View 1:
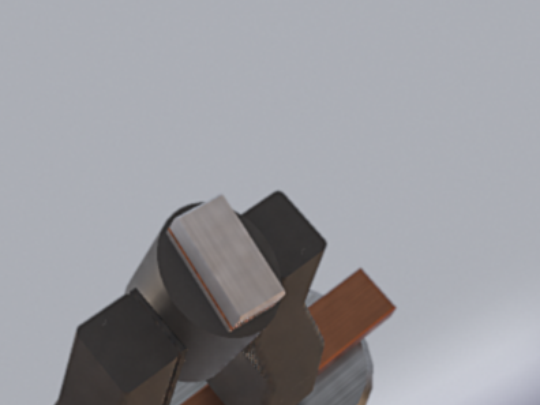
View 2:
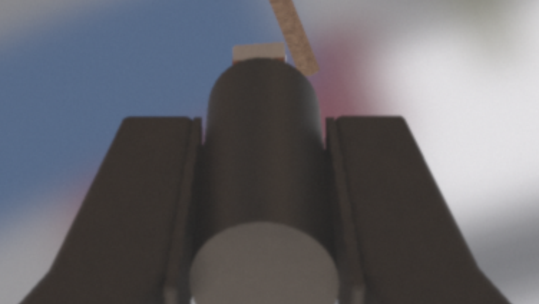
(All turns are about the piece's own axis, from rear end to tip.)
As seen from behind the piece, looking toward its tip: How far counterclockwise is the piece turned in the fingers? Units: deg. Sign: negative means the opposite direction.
5
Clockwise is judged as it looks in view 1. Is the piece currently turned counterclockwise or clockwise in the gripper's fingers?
clockwise
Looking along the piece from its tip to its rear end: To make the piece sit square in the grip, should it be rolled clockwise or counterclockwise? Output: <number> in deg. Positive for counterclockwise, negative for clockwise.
5
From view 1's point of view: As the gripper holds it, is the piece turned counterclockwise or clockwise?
clockwise
